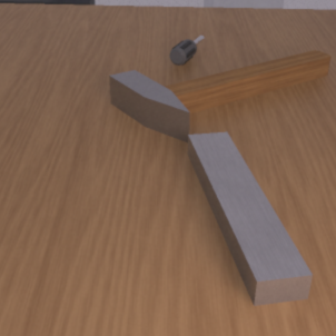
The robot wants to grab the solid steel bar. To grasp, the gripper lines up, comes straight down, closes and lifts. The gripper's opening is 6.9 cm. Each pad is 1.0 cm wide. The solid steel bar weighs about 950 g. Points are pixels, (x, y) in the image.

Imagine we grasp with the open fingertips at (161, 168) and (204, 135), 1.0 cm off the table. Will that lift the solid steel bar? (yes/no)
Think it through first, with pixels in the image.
Way in: clear.
The fingers overlap it by 0.9 cm from their tips.
They meet a corner or a slope.
That's too steep for friction to hold.
Answer: no
